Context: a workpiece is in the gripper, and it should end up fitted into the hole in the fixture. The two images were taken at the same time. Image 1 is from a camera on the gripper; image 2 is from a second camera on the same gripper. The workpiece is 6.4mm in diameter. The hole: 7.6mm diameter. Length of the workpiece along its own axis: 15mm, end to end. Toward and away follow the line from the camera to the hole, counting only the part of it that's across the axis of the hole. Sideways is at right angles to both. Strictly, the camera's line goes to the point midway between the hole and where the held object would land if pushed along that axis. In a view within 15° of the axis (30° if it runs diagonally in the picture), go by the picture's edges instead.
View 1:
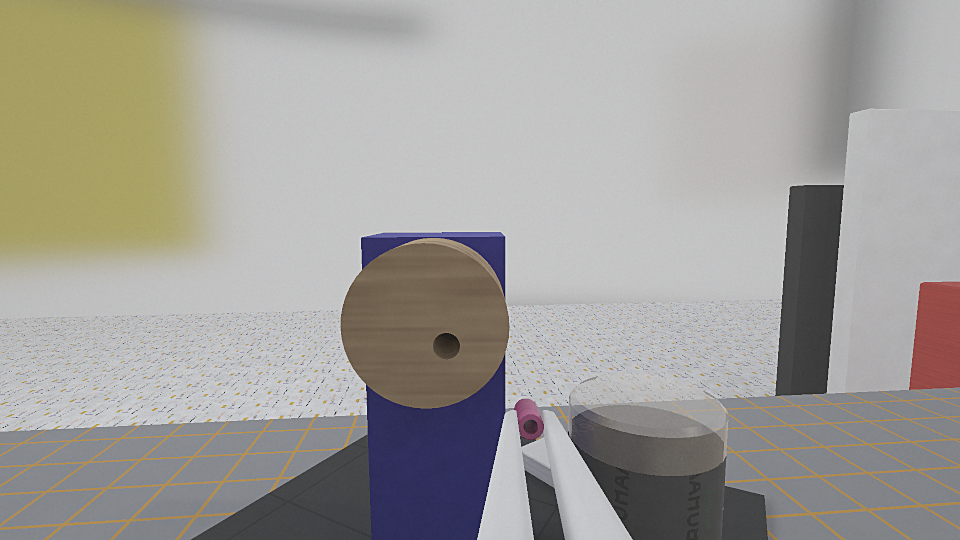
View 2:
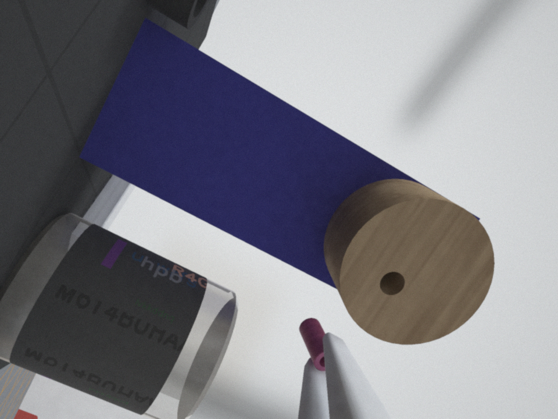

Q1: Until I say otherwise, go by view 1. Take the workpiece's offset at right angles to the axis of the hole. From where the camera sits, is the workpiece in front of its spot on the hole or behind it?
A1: behind
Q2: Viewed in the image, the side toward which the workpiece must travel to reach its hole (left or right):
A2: Left
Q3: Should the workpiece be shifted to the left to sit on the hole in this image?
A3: Yes
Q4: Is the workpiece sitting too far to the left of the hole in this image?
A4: No
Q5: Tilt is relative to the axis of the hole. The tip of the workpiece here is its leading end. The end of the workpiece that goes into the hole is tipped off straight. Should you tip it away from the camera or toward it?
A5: toward
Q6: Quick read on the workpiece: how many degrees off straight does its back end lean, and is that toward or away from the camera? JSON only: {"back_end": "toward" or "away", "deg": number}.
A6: {"back_end": "toward", "deg": 9}
